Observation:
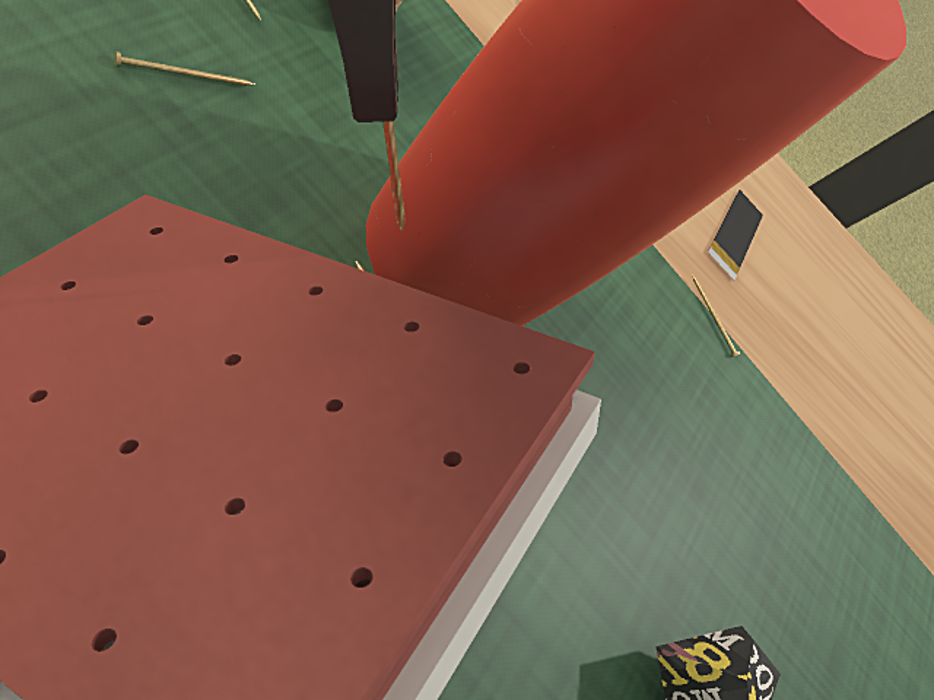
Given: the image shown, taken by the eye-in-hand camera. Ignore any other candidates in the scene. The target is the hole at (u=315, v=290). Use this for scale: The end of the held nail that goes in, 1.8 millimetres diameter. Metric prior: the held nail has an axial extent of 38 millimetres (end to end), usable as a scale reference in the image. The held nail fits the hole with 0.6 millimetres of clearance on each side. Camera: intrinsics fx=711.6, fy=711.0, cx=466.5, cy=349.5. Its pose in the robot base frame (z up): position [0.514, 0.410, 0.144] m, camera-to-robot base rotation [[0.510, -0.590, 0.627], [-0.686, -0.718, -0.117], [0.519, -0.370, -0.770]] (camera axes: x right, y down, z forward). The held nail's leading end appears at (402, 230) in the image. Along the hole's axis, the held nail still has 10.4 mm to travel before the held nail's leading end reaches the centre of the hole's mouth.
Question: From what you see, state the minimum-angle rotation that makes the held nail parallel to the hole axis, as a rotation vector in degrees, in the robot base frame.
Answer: [-4, 5, -4]
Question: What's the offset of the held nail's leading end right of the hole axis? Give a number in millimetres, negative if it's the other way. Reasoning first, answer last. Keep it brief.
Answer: Tip at (402, 230), hole at (315, 290)
Gap along the axis ≈ 10.4 mm
Pushed straight in, it lands at (406, 273)
Its miss has a component of 92.7 px right
Scale that way ≈ 4.94 px/mm
Offset = 92.7 / 4.94 = 18.8 mm
Final answer: 18.8
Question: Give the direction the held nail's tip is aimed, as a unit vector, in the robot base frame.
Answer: [0.11, -0.58, -0.81]
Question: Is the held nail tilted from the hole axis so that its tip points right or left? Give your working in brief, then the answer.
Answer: Tip at (402, 230)
20 mm back along its center line: (390, 142)
If it were straight, that would be at (392, 135)
The difference has a component of 3.3 px left
At about 5.66 px/mm, that's 3.3 / 5.66 = 0.6 mm
Its rear end leans asin(0.6 / 20) = 2° that way, so its tip points right
Final answer: Right
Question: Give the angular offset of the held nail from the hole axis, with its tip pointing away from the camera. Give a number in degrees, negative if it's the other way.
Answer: 7
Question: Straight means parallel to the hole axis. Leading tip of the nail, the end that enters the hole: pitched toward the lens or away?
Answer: Away
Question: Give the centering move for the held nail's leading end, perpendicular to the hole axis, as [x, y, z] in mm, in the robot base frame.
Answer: [-13.6, 10.1, -8.2]
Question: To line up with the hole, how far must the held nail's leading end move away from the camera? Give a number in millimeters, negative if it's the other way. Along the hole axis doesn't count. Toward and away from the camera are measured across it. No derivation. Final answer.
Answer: -1.3
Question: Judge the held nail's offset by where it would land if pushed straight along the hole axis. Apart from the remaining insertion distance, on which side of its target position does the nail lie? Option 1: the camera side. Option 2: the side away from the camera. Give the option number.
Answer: 2
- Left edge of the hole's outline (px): (308, 291)
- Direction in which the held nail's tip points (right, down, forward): [0.03, 0.65, 0.76]
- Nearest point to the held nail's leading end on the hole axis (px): (306, 247)
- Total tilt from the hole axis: 7°
